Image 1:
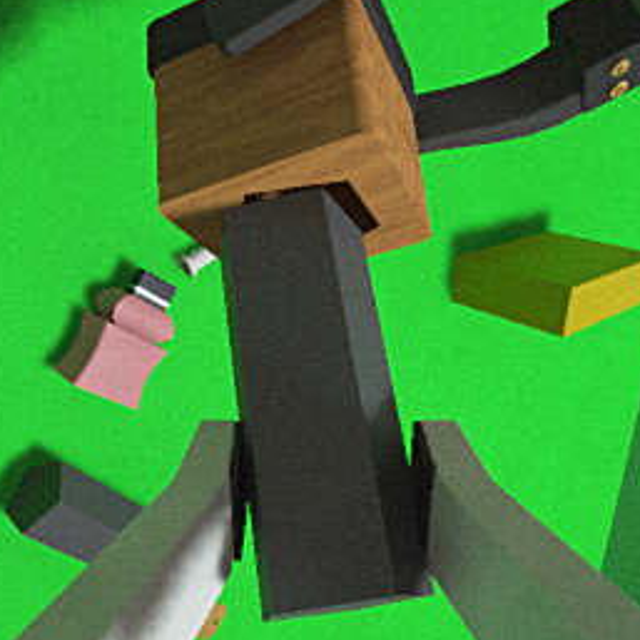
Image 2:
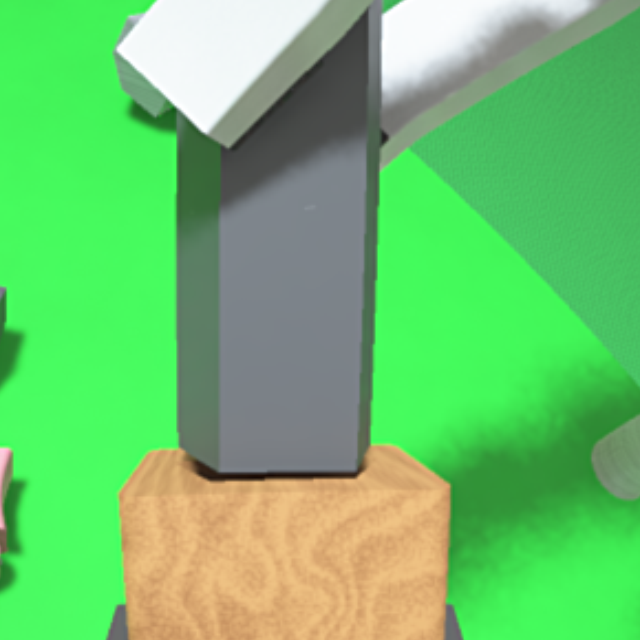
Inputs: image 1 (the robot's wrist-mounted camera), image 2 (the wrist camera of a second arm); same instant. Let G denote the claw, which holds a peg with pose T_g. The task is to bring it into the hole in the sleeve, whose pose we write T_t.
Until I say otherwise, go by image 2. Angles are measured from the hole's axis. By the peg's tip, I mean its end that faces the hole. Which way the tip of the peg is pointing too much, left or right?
It points too much to the left.
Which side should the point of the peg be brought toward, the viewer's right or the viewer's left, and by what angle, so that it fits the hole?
The viewer's right, 2°
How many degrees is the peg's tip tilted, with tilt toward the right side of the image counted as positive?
-2°
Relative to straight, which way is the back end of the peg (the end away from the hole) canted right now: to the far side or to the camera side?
Camera side
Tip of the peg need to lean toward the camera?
Yes
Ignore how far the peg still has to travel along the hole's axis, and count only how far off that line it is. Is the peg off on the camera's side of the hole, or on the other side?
the other side
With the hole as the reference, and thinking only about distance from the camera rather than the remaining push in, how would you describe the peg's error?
Further from the camera than the target
